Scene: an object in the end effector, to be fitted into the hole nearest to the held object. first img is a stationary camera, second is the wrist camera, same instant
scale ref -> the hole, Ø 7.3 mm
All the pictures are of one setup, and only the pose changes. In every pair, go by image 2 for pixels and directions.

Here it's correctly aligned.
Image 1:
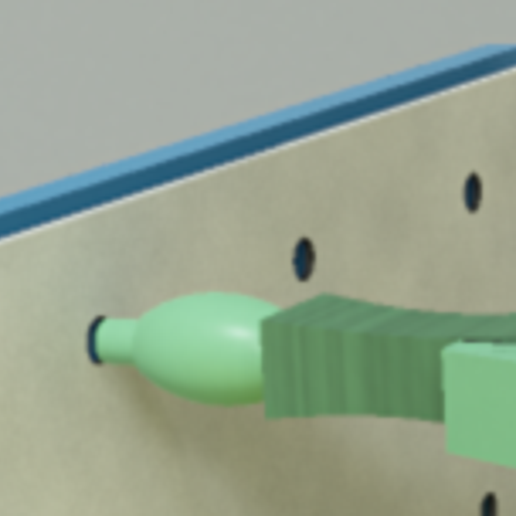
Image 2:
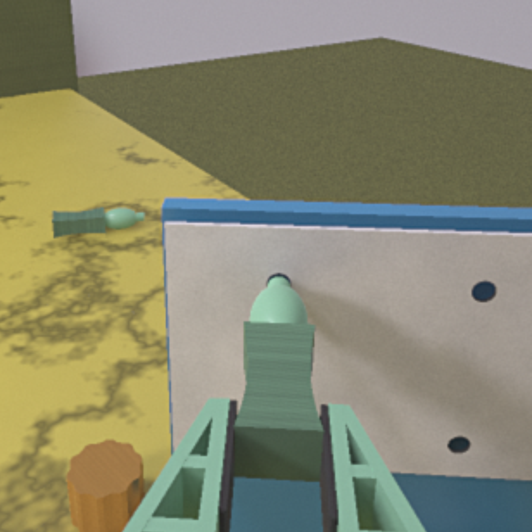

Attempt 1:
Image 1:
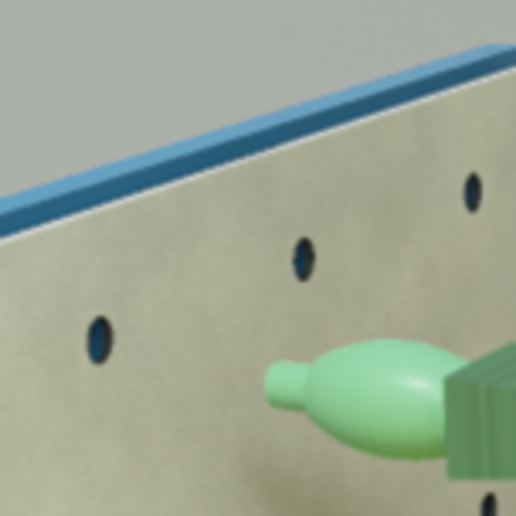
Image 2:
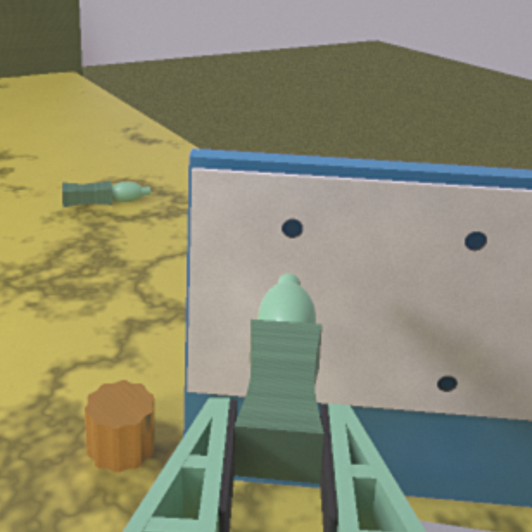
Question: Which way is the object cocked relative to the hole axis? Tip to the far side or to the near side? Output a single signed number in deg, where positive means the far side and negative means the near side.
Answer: -1
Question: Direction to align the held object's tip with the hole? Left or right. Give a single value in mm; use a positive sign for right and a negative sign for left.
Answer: 1.4
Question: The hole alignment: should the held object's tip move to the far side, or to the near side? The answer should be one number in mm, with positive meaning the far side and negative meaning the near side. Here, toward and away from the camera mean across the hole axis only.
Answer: -4.0
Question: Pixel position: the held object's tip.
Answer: (289, 282)
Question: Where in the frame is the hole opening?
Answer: (292, 228)
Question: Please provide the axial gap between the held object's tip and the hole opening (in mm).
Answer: 28.1
